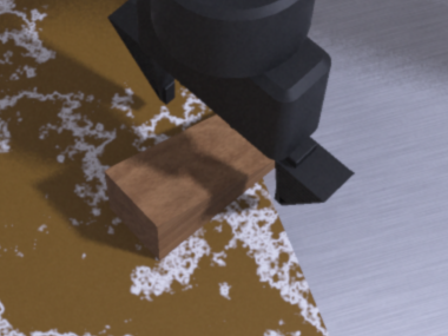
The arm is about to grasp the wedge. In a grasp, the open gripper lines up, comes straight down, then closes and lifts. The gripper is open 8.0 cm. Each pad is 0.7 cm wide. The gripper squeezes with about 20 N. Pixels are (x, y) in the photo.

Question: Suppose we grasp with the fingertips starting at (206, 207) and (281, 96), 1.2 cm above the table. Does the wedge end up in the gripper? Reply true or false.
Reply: false
